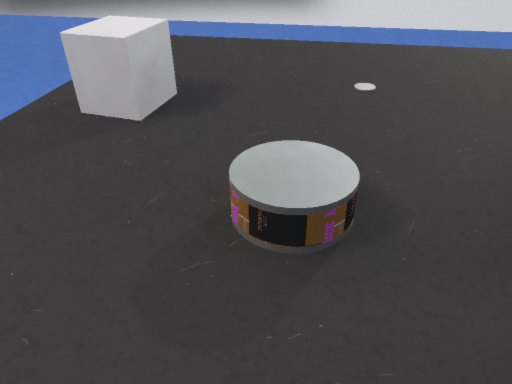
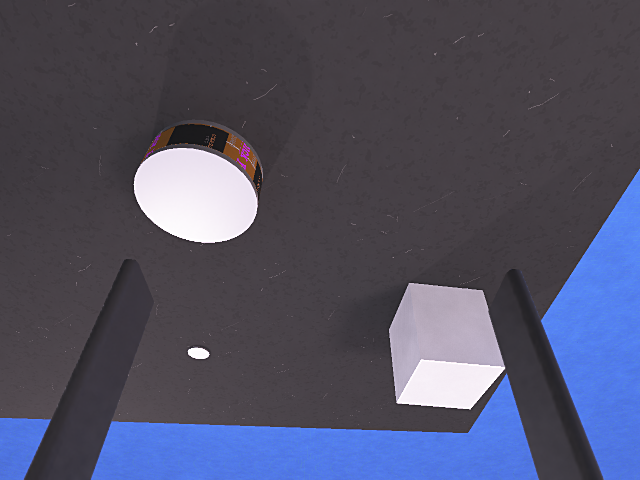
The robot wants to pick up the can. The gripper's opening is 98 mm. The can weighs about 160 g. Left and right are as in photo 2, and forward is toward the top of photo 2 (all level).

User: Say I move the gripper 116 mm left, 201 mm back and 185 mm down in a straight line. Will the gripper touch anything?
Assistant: No
